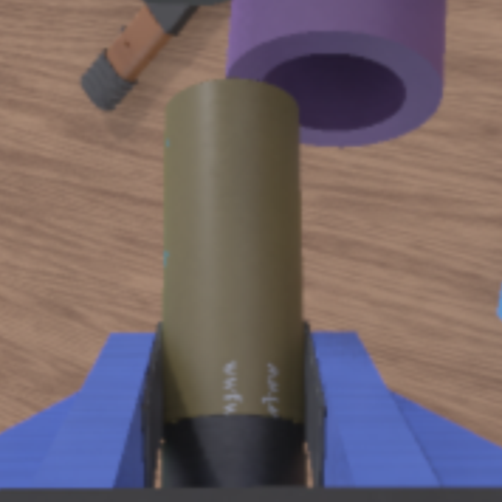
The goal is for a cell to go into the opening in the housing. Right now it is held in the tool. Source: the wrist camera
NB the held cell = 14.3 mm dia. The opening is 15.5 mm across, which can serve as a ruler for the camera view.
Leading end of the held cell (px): (231, 111)
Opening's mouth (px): (332, 94)
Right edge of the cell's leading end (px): (299, 110)
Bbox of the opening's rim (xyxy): [260, 52, 406, 131]
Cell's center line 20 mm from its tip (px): (232, 290)
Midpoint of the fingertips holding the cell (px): (233, 363)
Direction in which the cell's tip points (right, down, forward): [0.00, -0.98, 0.22]
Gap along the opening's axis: 2 mm
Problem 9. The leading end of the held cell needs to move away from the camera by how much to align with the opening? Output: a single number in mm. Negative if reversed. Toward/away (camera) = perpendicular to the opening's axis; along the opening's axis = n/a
-1
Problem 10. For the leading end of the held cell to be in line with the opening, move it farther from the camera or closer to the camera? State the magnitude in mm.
1 mm closer
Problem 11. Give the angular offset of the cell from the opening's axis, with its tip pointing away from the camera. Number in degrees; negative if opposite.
0
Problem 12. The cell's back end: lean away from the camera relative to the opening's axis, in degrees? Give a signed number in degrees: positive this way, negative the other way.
0
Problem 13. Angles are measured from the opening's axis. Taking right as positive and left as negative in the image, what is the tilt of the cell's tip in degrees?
-5°
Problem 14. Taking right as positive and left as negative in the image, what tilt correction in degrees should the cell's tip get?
5°
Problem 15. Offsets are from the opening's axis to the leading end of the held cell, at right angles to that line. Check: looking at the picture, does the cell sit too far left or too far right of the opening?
Too far left
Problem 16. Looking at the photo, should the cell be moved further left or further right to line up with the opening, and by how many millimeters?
Further right, 10 mm
